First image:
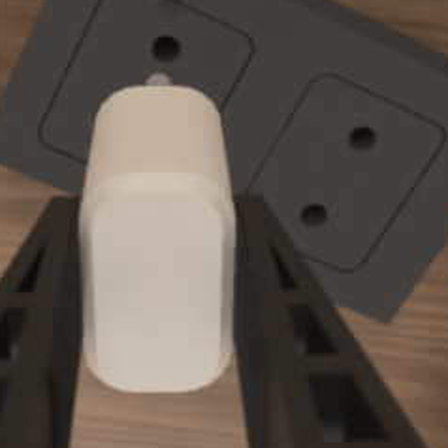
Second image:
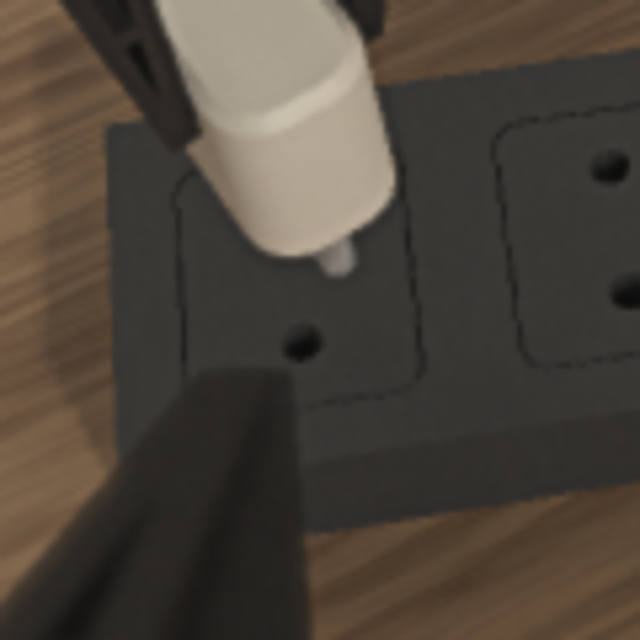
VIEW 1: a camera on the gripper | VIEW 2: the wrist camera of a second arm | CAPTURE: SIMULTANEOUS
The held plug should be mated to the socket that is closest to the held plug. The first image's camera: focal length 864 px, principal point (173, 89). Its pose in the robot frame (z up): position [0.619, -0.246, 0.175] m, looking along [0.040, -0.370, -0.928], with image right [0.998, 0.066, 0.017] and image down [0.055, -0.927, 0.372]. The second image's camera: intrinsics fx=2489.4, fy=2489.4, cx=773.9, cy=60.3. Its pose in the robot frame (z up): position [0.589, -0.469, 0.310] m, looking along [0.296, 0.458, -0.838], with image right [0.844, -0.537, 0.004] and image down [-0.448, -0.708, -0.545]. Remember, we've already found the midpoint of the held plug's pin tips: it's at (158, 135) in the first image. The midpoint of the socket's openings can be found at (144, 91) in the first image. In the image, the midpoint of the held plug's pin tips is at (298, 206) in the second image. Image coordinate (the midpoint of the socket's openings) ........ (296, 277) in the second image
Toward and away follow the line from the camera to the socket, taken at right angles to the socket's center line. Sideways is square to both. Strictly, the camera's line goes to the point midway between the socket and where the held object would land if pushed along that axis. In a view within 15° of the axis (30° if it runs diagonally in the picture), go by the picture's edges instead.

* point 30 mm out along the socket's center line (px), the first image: (141, 162)
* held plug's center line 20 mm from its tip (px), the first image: (158, 193)
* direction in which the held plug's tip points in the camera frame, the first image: [-0.01, -0.38, 0.92]
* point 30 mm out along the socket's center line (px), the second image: (257, 159)
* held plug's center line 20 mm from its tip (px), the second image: (272, 124)
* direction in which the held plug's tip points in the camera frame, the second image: [-0.01, 0.54, 0.84]
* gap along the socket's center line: 17 mm
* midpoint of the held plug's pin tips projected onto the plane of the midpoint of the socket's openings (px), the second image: (319, 273)
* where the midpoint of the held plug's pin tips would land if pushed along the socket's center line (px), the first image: (158, 97)

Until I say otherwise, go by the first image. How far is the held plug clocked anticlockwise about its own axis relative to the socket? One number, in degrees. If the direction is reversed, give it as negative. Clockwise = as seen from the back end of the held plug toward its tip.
26

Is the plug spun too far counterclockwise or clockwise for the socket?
Counterclockwise

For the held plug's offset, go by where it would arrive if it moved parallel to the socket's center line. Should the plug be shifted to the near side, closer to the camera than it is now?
Yes
